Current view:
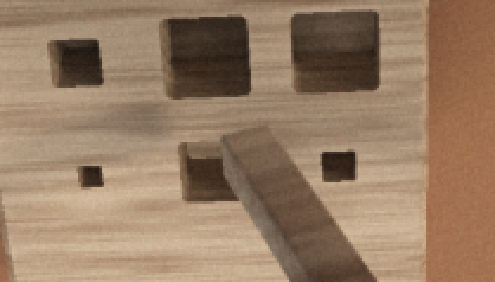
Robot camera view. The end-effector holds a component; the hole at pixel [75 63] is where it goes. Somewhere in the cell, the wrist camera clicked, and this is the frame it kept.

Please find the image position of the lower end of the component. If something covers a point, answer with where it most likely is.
(246, 151)
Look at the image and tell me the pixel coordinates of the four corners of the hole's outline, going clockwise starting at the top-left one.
(46, 40), (98, 38), (104, 85), (53, 88)
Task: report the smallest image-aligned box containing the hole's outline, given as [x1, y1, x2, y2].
[46, 38, 104, 88]
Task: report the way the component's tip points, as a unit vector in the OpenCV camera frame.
[-0.37, -0.53, 0.76]
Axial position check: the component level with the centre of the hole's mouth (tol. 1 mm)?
no
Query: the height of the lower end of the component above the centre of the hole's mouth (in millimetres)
14.1
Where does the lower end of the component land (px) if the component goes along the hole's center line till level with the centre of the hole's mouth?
(248, 109)
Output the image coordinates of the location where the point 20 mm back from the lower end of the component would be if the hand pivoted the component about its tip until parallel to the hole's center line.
(243, 219)
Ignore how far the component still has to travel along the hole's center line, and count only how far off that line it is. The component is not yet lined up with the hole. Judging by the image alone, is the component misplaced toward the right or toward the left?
Toward the right
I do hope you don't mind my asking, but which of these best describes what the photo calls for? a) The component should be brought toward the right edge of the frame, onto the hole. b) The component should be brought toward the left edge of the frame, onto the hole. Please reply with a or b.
b
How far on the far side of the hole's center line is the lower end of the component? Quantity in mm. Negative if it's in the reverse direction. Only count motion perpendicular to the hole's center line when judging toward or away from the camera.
2.7
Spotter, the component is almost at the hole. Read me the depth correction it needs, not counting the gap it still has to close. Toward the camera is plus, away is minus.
+2.7 mm
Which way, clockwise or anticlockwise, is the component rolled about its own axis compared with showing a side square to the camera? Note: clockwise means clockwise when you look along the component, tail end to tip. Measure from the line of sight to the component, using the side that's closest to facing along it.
clockwise
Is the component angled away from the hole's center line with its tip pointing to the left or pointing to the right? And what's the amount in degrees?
22° left
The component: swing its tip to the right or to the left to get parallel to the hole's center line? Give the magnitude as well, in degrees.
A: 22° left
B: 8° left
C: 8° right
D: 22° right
D
